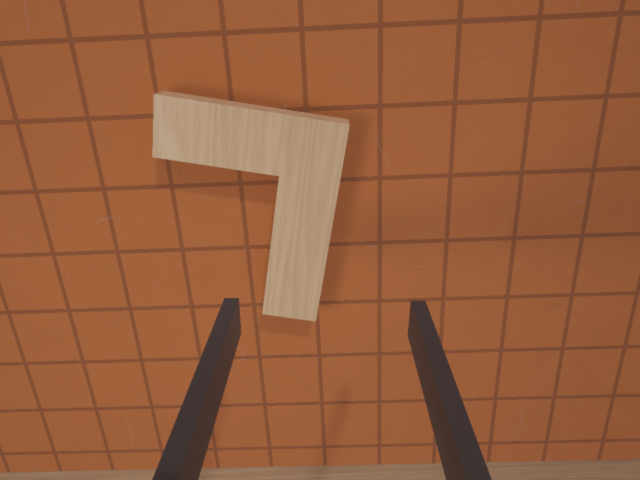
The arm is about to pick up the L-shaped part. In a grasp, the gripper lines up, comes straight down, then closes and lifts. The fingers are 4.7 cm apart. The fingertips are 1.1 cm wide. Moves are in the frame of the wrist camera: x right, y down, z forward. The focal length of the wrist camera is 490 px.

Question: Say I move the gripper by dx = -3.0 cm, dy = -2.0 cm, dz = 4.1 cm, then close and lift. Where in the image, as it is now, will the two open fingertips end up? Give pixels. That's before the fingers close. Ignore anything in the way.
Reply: (176, 241) and (305, 242)

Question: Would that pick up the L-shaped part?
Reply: No

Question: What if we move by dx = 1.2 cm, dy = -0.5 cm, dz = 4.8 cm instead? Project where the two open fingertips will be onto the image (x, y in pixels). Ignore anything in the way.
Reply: (292, 280) and (417, 282)

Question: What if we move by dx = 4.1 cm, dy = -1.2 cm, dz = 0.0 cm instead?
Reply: (386, 269) and (554, 272)

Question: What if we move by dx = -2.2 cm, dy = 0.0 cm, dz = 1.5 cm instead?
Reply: (178, 306) and (329, 308)
